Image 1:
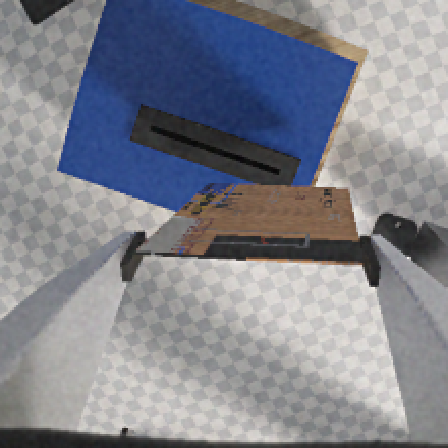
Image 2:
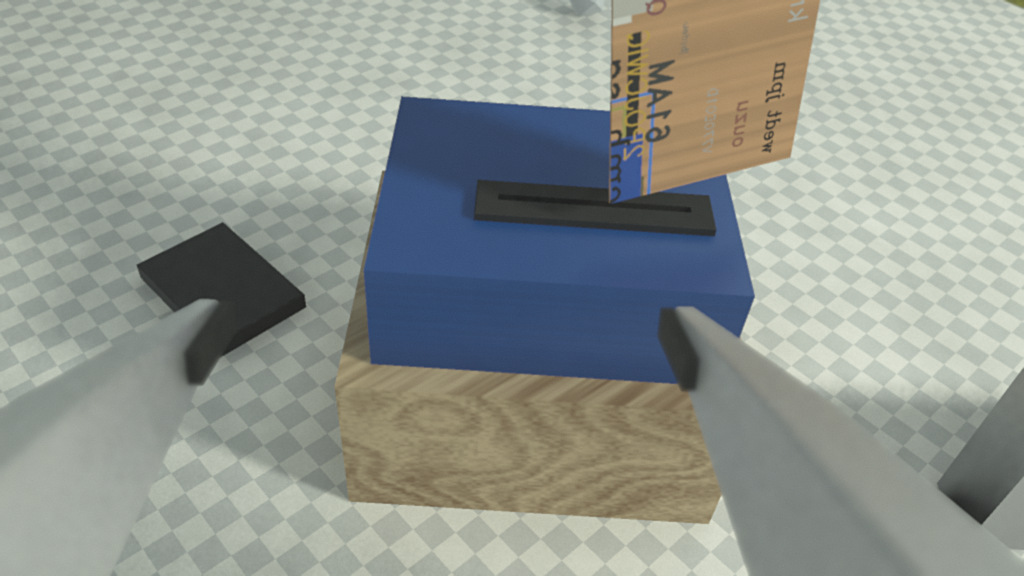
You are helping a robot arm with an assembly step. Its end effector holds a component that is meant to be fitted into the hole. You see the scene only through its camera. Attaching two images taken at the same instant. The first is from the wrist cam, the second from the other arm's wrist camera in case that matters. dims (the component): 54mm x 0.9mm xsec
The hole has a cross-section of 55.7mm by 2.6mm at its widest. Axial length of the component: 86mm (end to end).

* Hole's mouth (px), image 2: (594, 203)
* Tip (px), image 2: (701, 179)
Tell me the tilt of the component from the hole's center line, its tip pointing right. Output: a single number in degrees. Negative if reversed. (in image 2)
+8
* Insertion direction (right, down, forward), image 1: [-0.05, -0.31, 0.95]
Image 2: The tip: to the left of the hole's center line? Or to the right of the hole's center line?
Right
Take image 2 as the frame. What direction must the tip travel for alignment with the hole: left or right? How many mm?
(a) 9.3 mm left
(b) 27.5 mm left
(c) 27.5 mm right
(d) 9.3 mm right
b
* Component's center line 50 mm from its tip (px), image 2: (719, 9)
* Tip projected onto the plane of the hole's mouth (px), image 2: (691, 215)
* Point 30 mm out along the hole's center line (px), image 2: (609, 114)
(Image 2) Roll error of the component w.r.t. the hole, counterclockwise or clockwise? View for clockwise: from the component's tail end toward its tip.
Counterclockwise
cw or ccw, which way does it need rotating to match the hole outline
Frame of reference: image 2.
cw
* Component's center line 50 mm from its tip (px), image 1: (263, 219)
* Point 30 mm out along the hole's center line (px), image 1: (207, 165)
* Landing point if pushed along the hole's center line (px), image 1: (277, 178)
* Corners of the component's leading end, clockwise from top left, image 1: (212, 183), (345, 188), (345, 190), (212, 185)
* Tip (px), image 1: (278, 186)
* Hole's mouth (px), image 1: (214, 150)
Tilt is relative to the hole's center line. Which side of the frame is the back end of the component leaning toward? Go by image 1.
Left
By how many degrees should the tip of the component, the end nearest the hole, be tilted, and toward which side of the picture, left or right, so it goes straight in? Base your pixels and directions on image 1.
7° to the left
